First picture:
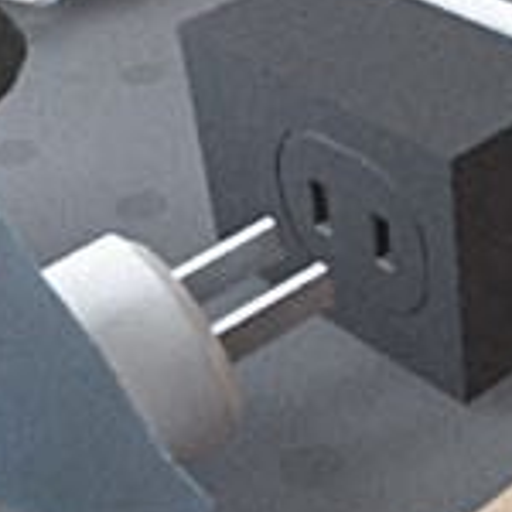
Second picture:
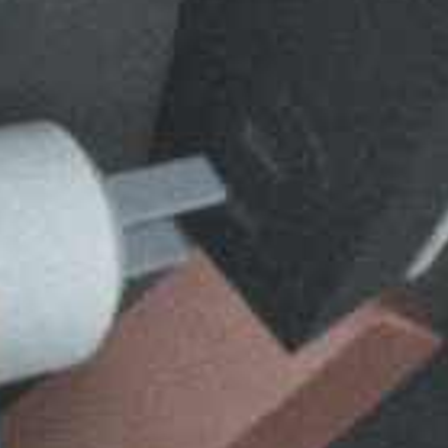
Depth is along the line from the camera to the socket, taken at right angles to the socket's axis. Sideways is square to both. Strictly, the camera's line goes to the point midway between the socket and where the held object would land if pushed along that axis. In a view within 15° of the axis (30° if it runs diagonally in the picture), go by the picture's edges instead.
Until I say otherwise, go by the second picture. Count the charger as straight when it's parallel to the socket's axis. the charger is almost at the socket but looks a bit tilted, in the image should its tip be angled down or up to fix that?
its tip should be angled up.
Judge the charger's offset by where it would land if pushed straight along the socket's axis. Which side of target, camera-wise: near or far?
Far.
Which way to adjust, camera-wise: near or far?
Near.
